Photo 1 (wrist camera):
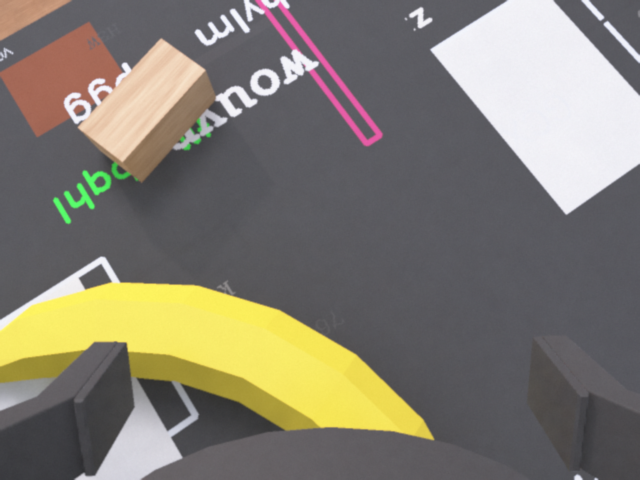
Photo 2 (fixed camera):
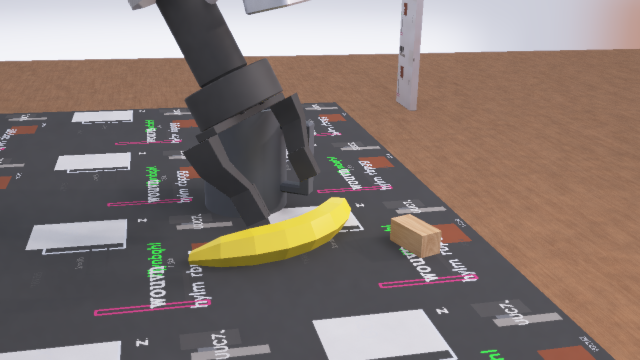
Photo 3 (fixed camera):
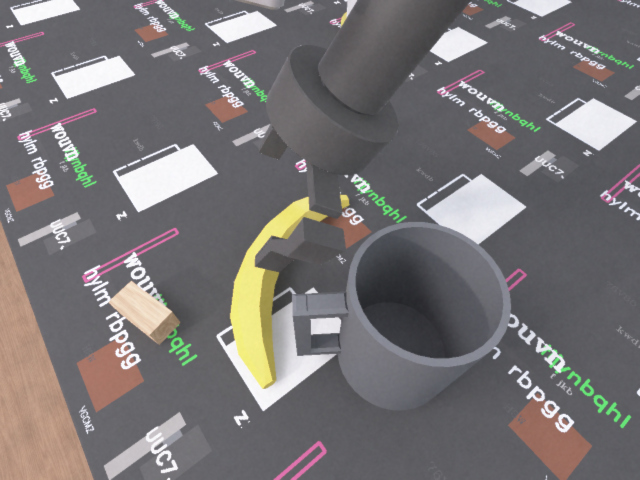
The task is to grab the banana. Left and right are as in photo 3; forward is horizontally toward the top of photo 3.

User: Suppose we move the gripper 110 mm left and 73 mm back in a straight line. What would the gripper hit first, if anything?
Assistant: Nothing
